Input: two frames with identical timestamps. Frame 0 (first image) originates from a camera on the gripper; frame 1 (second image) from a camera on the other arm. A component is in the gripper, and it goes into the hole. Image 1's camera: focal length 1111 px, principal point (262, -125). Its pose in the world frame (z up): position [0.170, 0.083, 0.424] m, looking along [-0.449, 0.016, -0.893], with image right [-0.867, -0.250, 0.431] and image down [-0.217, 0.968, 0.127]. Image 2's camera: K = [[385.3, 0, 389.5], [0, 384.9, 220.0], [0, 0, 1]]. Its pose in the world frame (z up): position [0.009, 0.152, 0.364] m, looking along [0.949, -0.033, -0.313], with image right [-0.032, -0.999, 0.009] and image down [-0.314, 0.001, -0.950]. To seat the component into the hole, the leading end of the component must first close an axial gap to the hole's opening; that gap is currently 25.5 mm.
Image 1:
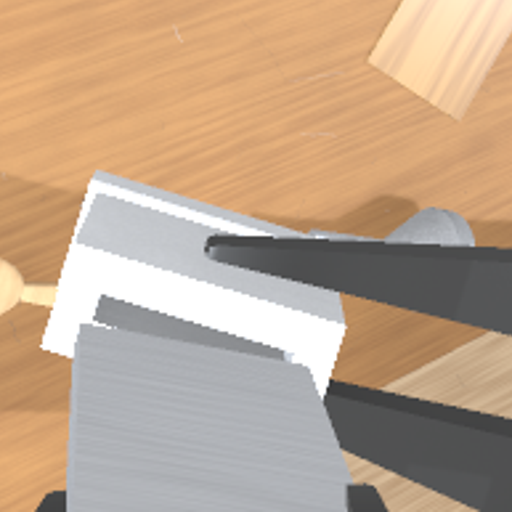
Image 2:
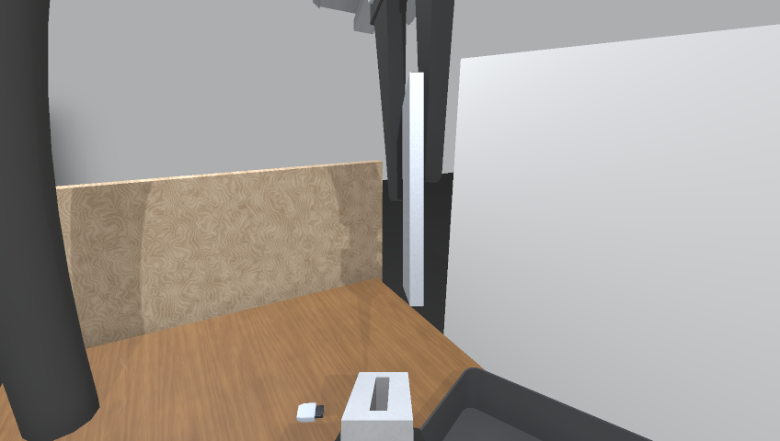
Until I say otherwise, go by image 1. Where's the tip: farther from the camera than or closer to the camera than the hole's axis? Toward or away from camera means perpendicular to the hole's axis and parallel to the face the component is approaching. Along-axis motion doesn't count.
closer

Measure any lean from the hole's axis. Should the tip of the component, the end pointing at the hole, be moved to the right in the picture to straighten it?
Yes

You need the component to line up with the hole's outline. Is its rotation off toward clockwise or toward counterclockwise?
It's off toward counterclockwise.

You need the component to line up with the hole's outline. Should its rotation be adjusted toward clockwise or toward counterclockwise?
It should be adjusted toward clockwise.

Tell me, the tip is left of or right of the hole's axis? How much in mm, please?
0 mm

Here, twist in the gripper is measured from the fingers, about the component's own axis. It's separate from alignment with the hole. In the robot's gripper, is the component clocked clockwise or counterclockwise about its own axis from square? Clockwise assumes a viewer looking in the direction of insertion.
clockwise
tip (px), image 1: (192, 357)
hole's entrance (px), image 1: (193, 337)
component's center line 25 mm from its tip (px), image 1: (214, 482)
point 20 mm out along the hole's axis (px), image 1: (185, 407)
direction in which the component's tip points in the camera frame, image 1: [-0.14, -0.05, 0.99]
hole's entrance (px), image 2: (380, 391)
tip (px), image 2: (411, 295)
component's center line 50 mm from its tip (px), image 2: (411, 117)
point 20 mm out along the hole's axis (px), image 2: (380, 315)
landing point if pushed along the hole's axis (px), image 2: (413, 389)
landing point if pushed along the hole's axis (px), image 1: (202, 275)

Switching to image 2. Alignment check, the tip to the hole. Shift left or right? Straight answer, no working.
left

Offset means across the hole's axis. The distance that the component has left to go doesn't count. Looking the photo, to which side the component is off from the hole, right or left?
Right
